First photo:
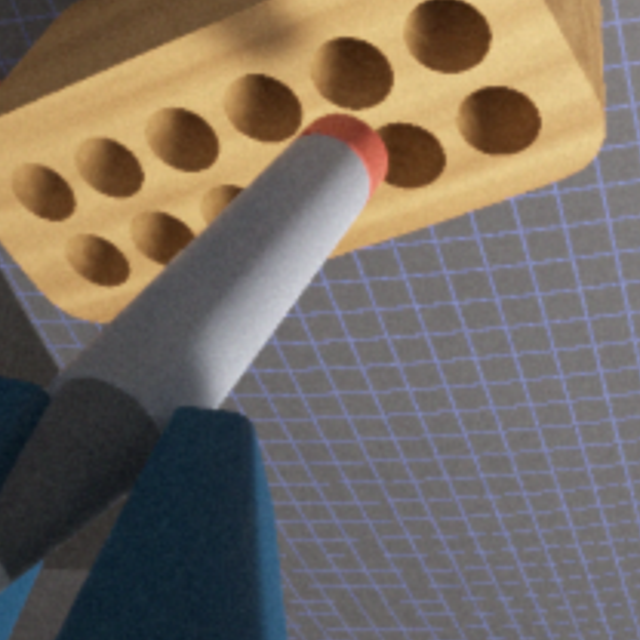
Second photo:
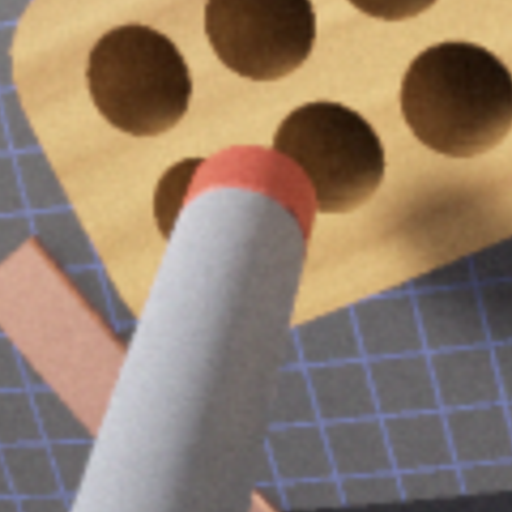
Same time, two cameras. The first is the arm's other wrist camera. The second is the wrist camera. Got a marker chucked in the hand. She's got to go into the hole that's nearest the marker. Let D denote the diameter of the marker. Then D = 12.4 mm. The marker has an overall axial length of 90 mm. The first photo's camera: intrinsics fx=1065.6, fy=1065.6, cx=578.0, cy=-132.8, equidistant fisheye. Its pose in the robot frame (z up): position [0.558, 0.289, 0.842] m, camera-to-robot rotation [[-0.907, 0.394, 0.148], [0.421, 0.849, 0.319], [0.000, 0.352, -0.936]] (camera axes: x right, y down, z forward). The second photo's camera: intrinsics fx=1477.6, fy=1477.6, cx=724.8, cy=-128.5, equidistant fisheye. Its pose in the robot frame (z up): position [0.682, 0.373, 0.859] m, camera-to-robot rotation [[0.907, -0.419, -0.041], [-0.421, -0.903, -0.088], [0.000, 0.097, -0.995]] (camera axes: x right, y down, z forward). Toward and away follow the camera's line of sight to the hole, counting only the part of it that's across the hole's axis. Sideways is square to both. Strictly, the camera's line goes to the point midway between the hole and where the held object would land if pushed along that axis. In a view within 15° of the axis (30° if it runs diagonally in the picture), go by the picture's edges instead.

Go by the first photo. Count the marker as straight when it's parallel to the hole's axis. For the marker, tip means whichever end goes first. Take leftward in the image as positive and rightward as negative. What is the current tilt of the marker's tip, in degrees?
-11°

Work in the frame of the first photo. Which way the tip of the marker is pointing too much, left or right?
It points too much to the right.

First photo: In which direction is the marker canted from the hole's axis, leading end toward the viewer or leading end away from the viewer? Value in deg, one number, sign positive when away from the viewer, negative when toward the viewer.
+10

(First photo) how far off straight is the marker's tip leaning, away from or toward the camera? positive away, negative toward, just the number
+10°

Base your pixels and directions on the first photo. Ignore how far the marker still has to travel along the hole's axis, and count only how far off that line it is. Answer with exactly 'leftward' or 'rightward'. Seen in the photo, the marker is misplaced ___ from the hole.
rightward

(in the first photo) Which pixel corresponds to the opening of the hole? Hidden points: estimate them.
(351, 74)

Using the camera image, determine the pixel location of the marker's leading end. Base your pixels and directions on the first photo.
(345, 153)

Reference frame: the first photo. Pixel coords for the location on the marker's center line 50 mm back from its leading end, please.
(182, 343)

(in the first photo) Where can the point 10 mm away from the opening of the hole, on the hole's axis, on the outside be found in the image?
(338, 111)

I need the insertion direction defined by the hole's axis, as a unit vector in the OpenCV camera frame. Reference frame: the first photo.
[0.00, -0.35, 0.94]

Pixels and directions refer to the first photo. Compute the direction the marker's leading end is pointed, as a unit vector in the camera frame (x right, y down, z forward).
[0.12, -0.12, 0.99]

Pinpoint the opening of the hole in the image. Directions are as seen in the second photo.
(327, 158)

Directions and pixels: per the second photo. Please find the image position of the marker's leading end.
(256, 194)

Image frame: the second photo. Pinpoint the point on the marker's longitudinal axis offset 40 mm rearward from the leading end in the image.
(174, 468)

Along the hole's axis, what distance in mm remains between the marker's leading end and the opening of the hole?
18.0 mm

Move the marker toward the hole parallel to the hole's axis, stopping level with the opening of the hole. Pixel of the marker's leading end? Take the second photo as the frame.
(305, 144)

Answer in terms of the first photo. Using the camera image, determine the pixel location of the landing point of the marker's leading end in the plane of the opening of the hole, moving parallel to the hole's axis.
(368, 83)

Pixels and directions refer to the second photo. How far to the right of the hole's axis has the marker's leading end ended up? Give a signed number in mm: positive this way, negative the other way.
-2.4

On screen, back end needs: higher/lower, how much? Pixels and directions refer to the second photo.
Higher, 13°

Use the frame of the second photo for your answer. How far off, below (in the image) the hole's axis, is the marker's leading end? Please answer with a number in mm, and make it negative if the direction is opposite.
-1.5
